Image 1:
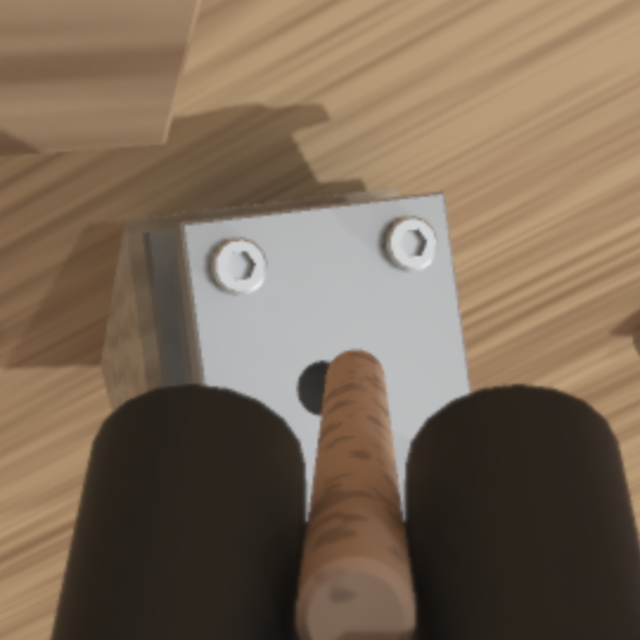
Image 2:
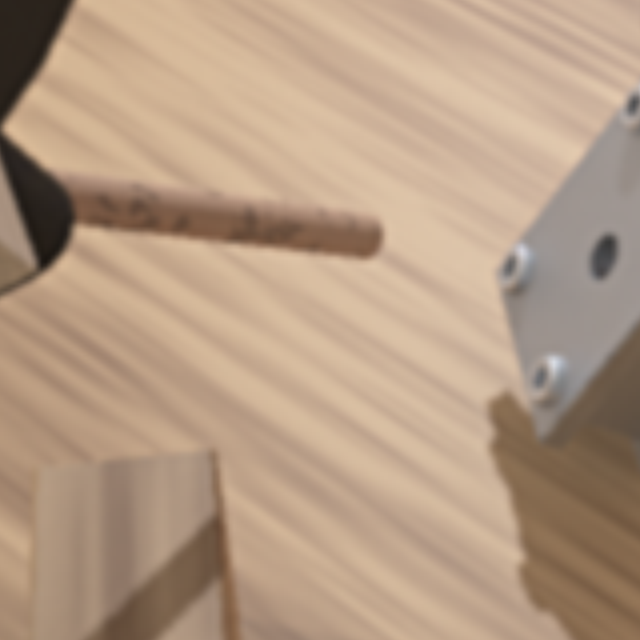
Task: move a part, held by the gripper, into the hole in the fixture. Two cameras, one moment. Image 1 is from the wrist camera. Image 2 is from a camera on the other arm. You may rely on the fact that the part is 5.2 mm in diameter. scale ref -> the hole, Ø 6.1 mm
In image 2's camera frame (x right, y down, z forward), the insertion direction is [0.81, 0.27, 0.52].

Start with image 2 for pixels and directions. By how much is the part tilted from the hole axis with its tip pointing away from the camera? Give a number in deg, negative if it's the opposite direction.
19

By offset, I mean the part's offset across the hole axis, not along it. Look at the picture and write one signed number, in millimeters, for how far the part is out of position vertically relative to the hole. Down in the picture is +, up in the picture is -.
+7 mm

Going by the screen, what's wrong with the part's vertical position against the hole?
It's low

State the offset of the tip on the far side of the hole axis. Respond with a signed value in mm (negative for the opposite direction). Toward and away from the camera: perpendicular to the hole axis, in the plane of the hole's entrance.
-4

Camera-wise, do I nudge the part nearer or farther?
farther

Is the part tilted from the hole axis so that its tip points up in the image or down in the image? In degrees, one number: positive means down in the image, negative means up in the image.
-8

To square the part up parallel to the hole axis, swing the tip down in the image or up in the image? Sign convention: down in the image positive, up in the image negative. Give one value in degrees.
8

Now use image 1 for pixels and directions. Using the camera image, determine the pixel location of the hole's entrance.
(323, 388)

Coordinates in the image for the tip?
(355, 377)

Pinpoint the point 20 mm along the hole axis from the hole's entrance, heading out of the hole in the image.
(387, 394)

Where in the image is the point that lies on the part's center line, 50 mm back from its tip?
(355, 507)

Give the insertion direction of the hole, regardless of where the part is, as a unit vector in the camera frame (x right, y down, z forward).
[-0.34, 0.06, 0.94]

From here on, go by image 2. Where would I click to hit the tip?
(370, 237)

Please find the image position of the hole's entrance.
(603, 257)

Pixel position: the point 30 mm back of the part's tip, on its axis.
(154, 208)

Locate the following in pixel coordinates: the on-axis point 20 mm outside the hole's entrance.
(464, 207)

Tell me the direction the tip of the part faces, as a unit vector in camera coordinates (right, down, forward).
[0.64, 0.06, 0.77]

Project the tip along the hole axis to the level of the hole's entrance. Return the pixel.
(602, 315)

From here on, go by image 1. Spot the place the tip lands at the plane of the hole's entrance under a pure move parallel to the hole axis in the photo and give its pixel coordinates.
(256, 370)
